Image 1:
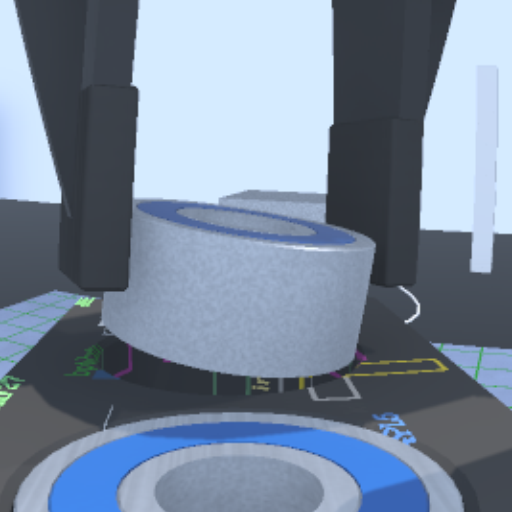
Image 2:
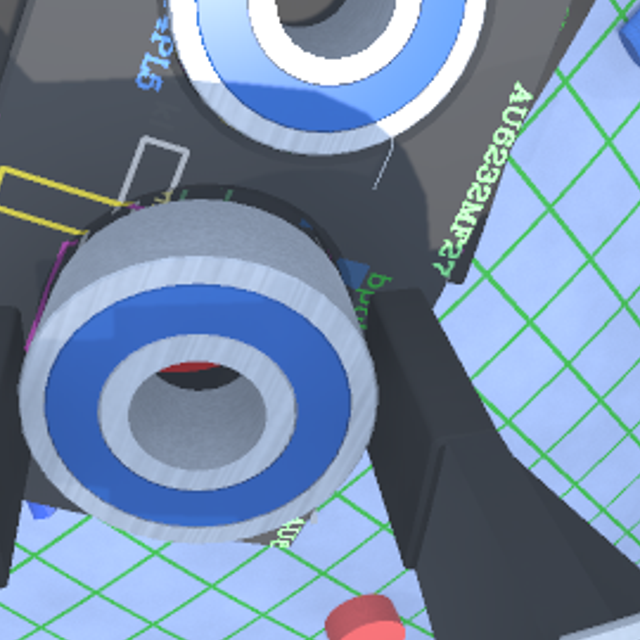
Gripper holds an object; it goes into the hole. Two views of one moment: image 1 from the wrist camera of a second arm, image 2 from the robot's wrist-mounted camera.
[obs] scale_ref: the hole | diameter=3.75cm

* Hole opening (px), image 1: (227, 349)
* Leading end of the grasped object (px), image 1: (228, 330)
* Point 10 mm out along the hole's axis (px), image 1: (228, 282)
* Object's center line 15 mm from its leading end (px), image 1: (245, 229)
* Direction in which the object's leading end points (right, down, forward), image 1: [-0.15, 0.99, 0.04]
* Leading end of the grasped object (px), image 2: (199, 342)
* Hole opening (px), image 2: (197, 328)
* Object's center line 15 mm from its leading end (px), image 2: (197, 412)
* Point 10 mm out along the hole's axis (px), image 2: (207, 377)
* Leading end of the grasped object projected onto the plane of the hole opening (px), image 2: (196, 329)
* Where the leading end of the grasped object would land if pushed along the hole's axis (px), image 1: (228, 349)
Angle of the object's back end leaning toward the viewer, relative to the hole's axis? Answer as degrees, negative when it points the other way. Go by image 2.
6
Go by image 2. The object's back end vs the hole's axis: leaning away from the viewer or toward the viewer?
Toward
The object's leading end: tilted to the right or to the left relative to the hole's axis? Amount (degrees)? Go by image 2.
Right, 6 deg
